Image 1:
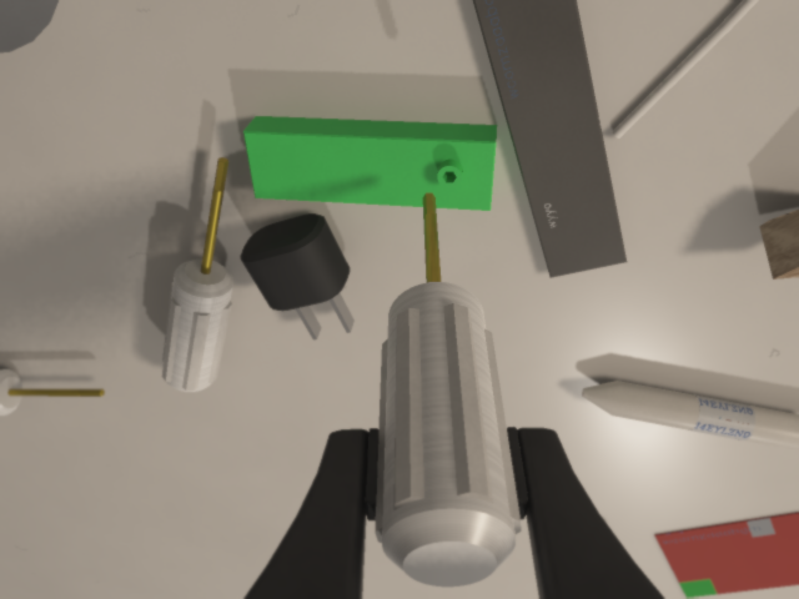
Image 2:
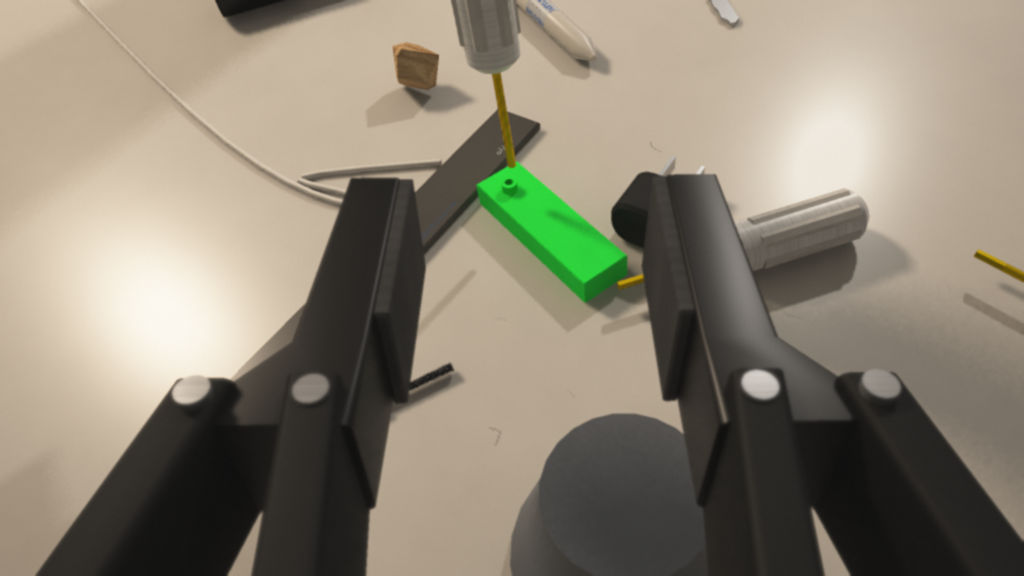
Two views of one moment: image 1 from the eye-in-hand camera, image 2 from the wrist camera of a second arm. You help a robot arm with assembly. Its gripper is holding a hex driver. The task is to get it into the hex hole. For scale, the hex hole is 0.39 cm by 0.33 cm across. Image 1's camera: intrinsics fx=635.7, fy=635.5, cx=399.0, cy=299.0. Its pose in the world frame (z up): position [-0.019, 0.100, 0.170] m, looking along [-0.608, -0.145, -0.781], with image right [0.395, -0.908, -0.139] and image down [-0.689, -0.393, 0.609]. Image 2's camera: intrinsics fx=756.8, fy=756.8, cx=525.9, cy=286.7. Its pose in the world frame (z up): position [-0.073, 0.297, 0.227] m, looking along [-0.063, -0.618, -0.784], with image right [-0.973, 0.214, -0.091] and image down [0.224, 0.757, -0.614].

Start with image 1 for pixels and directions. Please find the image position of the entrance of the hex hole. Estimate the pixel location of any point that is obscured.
(449,177)
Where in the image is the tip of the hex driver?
(429,197)
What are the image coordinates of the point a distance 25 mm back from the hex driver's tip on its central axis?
(432,256)
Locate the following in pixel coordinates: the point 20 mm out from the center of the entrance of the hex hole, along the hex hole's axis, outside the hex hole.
(443,214)
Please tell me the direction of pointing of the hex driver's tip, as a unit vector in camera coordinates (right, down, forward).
[0.01, -0.65, 0.76]
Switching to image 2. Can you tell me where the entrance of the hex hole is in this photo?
(508,182)
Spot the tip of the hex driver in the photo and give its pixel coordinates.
(512,166)
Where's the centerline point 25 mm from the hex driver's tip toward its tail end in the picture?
(502,109)
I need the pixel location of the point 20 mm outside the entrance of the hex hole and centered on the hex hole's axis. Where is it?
(503,144)
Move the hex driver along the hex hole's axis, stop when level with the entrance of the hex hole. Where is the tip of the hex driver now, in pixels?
(515,187)
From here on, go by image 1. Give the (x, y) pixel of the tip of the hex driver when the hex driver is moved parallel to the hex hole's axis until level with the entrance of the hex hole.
(433,176)
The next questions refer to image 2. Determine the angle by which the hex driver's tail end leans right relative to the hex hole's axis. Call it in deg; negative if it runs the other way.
-1
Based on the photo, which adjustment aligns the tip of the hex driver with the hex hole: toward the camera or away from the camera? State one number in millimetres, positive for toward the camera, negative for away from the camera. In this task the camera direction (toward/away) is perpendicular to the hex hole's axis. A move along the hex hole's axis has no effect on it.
-3.7
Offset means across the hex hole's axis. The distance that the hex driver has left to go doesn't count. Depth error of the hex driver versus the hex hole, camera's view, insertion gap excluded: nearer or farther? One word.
nearer
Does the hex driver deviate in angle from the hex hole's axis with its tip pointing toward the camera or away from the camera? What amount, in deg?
toward, 8 deg
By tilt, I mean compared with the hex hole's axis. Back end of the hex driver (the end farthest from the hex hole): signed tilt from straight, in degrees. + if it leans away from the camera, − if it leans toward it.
8°
